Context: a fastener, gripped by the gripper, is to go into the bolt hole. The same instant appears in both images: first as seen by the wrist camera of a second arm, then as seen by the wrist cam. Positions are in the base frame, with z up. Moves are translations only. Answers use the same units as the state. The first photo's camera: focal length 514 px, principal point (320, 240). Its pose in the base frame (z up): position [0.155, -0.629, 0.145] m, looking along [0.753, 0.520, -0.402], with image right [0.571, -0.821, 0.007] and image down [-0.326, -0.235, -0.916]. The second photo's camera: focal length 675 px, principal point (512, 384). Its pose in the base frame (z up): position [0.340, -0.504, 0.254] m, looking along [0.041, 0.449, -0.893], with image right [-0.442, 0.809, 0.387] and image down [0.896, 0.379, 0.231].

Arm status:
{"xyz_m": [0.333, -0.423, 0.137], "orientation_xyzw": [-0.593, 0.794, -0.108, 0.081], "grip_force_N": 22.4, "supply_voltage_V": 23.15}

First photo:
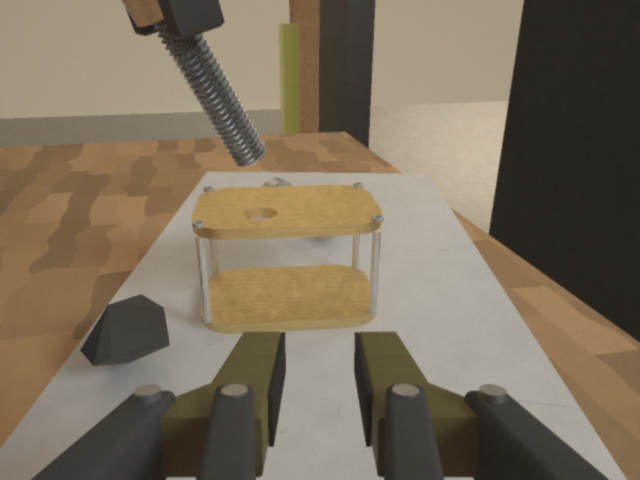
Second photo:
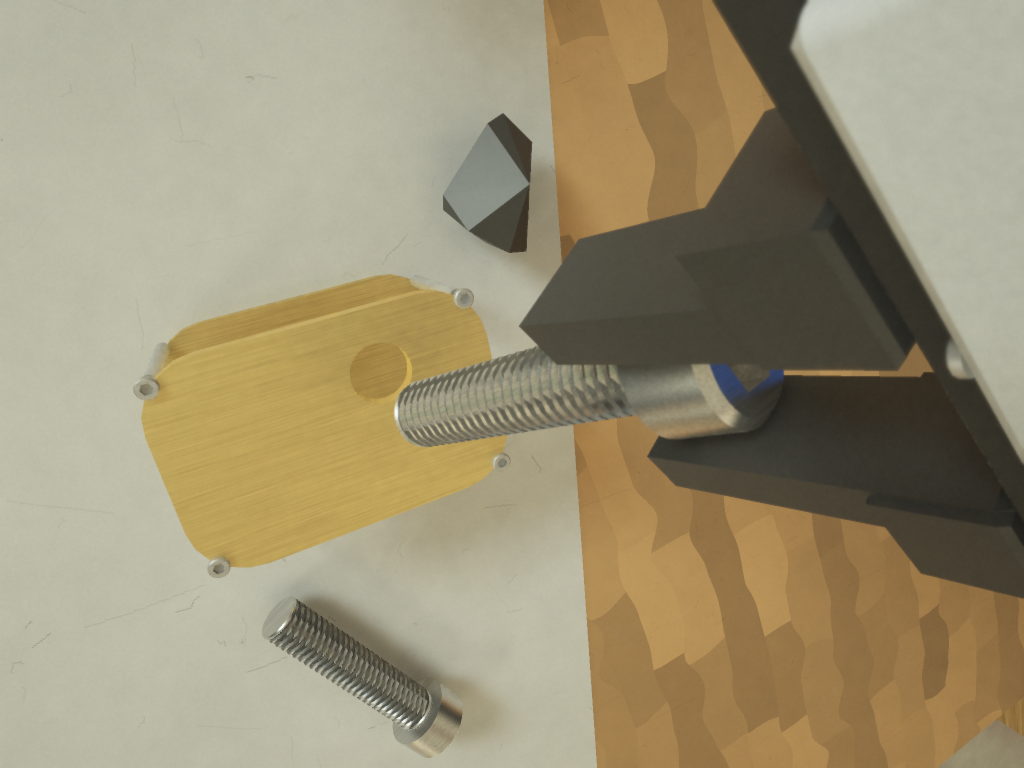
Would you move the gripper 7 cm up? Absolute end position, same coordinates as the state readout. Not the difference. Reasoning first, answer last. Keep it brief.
Now at [0.333, -0.423, 0.137]
Move by [0.000, 0.000, 0.070]
x: 0.333 + 0.000 = 0.333
y: -0.423 + 0.000 = -0.423
z: 0.137 + 0.070 = 0.207
=> [0.333, -0.423, 0.207]

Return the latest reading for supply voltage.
23.15 V
